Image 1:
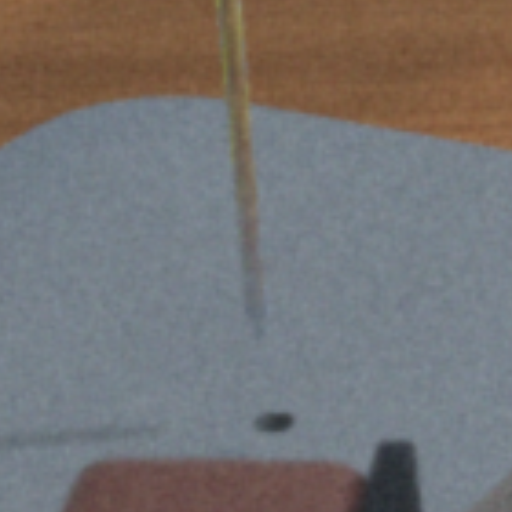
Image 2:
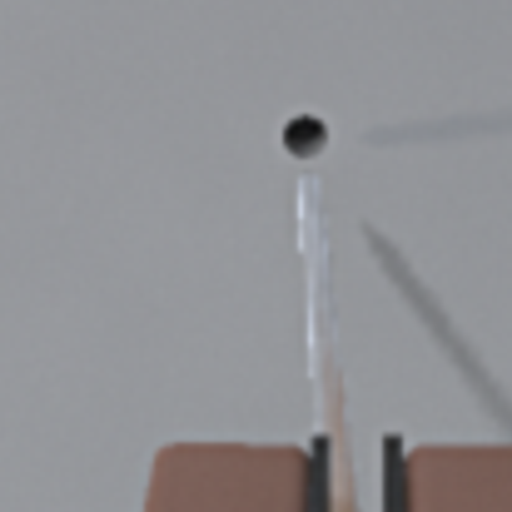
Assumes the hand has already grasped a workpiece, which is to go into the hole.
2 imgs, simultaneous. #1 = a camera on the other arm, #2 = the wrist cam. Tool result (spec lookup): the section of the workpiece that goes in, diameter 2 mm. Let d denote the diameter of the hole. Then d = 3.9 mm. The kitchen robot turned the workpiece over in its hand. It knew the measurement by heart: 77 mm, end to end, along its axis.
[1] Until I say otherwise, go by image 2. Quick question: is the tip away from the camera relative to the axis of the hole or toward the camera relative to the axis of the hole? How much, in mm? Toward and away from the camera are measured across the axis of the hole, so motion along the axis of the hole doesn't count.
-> away, 0.7 mm
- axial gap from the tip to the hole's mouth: 7.6 mm
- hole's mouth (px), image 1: (273, 422)
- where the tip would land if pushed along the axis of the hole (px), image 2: (305, 145)
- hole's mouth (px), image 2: (305, 137)
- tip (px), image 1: (259, 344)
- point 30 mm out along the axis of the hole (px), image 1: (246, 109)
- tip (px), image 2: (308, 173)
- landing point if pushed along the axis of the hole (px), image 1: (266, 420)
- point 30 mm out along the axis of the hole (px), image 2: (317, 268)
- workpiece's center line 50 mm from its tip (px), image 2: (336, 466)
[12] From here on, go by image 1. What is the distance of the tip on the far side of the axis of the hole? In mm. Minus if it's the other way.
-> 0.4
